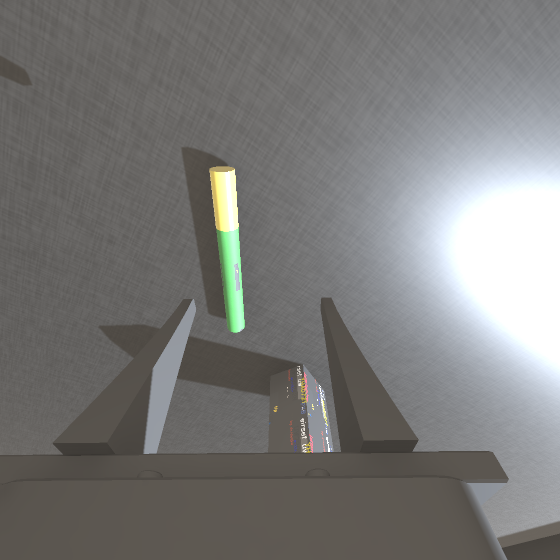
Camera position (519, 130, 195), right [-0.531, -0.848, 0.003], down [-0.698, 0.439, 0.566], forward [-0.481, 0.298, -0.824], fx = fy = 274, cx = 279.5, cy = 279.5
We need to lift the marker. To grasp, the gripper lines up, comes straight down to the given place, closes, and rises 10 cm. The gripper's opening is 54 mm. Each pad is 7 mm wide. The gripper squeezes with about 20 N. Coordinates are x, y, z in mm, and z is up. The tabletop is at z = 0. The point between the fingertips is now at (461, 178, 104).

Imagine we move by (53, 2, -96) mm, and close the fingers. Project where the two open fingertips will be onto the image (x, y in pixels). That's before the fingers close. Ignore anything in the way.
(174, 152) and (259, 151)

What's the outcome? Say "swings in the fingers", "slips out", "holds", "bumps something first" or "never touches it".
never touches it
